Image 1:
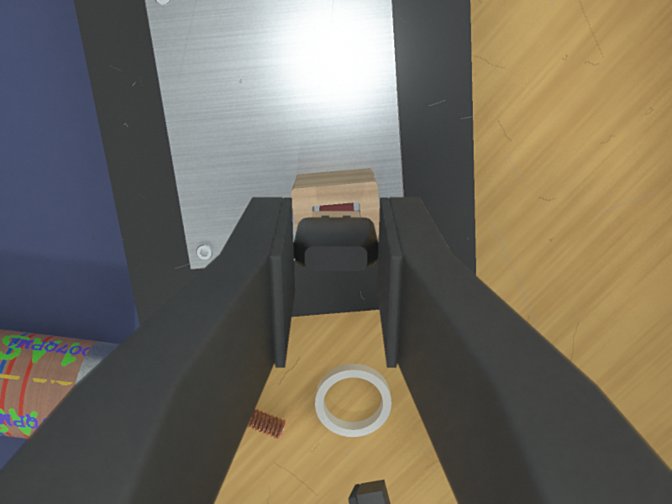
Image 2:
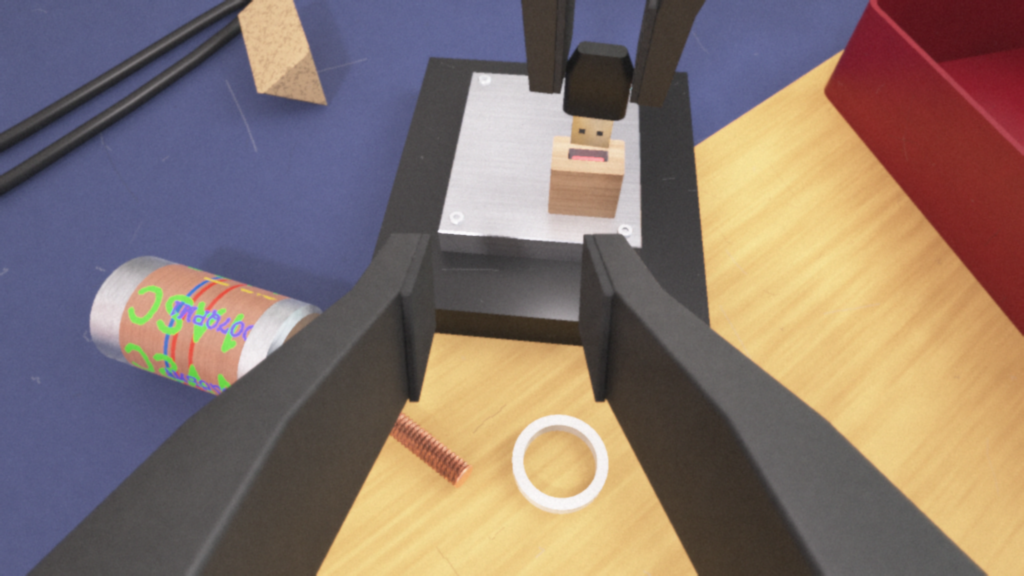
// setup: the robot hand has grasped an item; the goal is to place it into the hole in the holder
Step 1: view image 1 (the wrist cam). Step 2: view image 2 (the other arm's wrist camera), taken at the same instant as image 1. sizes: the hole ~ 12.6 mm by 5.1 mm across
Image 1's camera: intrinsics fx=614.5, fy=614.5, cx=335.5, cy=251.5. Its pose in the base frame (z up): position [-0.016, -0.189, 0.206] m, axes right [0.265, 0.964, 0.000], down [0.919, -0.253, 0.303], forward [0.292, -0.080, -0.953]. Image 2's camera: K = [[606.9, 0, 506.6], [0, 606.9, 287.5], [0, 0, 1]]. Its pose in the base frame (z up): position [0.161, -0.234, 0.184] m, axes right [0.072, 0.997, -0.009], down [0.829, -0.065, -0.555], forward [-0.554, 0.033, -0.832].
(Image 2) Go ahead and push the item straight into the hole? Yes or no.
No. Twist the item 5.1° counterclockwise, as seen from its rear end. Then push it straight in.
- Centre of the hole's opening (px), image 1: (336, 213)
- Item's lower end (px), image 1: (336, 219)
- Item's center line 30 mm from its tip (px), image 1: (335, 255)
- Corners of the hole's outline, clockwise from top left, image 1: (311, 206), (359, 202), (361, 220), (313, 224)
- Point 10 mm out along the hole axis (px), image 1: (336, 223)
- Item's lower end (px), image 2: (589, 141)
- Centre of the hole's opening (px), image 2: (588, 154)
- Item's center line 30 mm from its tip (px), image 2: (601, 56)
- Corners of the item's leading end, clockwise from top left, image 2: (571, 134), (610, 139), (608, 149), (569, 144)
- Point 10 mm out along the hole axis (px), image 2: (591, 130)
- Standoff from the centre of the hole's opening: 5.7 mm
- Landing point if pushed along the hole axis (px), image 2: (587, 155)
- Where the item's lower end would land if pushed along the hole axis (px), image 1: (336, 214)
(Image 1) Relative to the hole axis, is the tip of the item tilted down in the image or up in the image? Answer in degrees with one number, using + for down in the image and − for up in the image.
0.0
